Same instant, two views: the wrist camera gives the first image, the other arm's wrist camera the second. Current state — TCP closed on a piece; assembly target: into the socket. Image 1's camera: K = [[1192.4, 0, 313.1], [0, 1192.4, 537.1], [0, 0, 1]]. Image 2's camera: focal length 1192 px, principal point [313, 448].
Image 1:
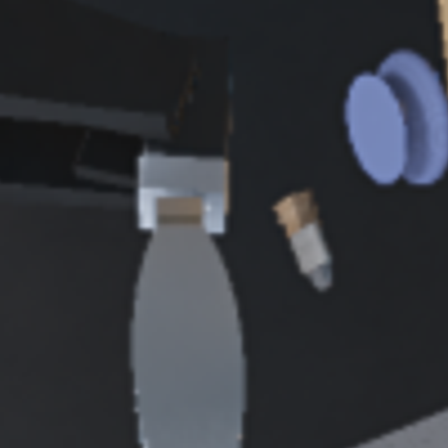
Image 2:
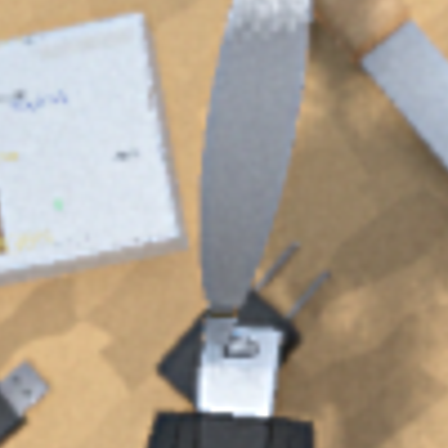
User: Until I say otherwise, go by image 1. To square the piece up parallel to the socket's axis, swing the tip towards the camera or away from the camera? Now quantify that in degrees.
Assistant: away, 5°

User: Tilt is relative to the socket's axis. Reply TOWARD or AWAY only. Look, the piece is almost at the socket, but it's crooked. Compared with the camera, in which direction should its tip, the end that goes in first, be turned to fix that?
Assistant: AWAY

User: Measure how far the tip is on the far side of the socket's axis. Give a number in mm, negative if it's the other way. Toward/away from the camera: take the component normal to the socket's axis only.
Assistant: -2.9

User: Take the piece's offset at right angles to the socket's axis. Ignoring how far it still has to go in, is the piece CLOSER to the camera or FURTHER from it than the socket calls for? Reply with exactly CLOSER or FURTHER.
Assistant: CLOSER

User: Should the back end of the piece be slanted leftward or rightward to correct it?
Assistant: It should be slanted leftward.

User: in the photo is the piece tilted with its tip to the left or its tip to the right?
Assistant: left

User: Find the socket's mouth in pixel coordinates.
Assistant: [182, 211]

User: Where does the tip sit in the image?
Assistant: [178, 204]

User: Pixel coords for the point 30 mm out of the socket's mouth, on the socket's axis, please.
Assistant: [169, 383]

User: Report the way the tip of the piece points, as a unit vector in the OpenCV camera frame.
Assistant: [-0.09, -0.94, 0.33]

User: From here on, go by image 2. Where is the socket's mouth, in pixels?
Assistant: [241, 346]

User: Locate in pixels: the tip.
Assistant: [218, 337]

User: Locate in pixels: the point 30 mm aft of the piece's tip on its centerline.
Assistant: [259, 92]

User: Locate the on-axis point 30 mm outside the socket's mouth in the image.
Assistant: [257, 106]

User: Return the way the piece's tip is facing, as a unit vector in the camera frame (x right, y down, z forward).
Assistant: [-0.19, 0.91, 0.37]

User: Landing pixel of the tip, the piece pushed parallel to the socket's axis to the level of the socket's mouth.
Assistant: [218, 345]

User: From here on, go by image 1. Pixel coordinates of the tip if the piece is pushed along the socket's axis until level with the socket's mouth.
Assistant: [179, 197]
